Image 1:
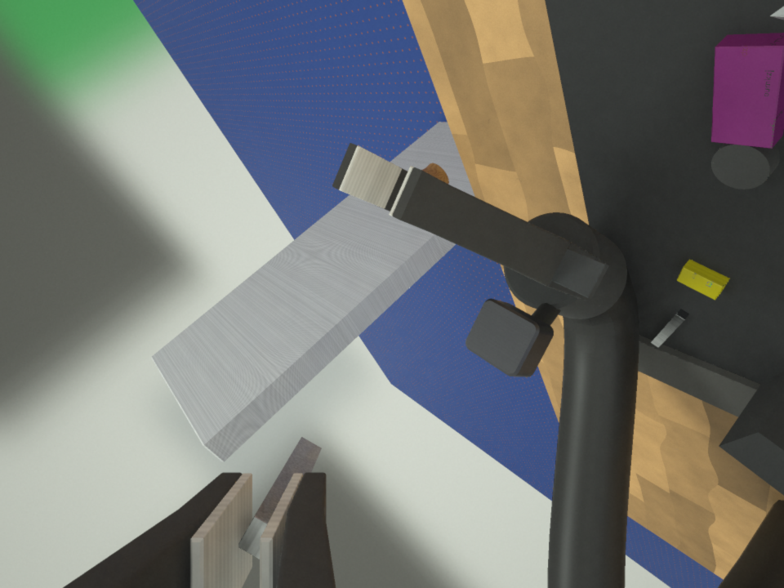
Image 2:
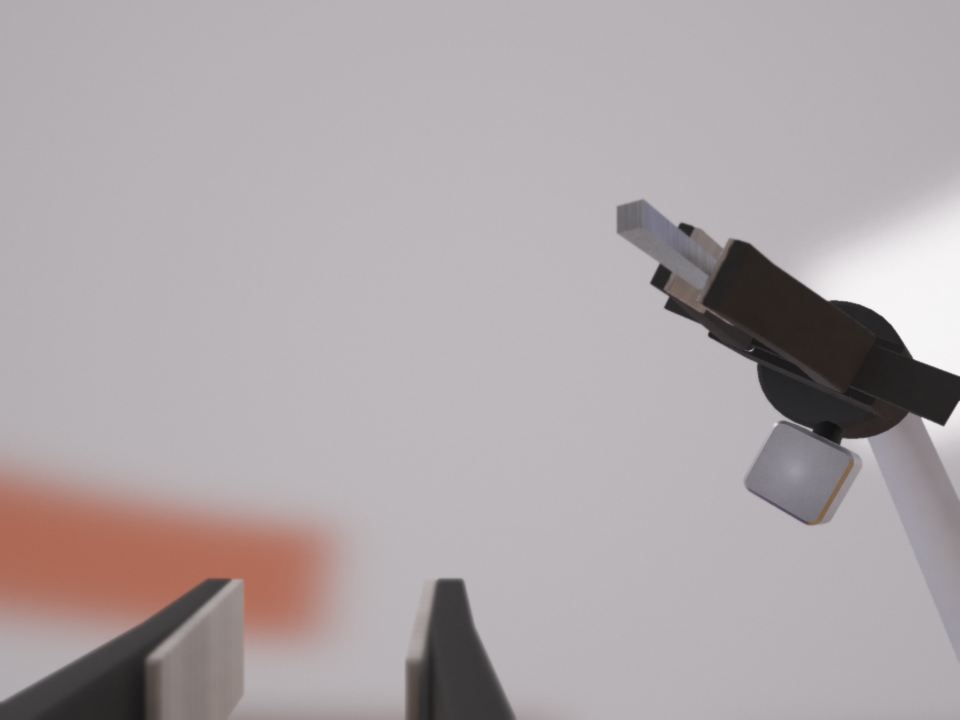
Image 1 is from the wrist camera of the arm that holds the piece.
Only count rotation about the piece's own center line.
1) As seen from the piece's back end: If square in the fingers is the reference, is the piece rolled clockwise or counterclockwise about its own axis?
clockwise
